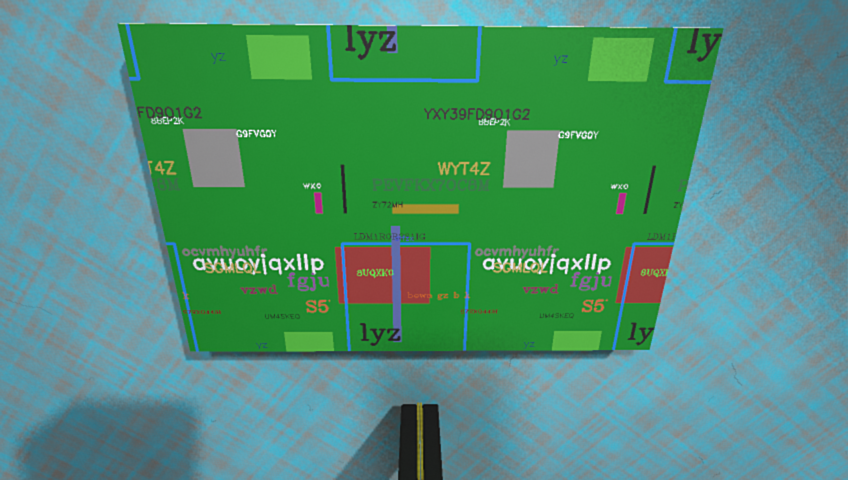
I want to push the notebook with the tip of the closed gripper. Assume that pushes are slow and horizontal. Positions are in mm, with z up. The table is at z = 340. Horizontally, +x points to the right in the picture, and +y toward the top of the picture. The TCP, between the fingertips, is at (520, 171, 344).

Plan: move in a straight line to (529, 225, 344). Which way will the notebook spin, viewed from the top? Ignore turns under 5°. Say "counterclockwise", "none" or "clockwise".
counterclockwise

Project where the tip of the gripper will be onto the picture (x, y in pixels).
(452, 262)

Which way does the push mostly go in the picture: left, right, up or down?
up

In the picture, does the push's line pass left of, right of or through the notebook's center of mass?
Right of it

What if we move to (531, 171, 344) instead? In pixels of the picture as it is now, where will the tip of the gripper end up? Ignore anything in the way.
(453, 415)
